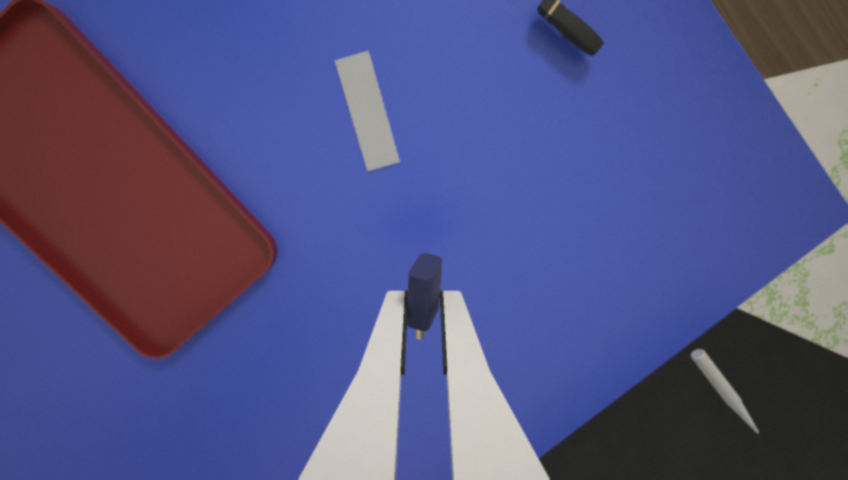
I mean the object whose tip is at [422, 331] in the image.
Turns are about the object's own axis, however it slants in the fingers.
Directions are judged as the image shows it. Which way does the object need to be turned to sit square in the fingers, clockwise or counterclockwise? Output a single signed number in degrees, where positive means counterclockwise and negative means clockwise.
20
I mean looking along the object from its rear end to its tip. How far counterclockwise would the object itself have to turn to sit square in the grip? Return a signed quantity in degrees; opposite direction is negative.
20
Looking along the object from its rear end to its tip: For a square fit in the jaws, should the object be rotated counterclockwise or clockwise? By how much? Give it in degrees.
20 degrees counterclockwise
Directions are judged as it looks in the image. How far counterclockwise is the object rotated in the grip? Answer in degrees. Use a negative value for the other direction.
-20
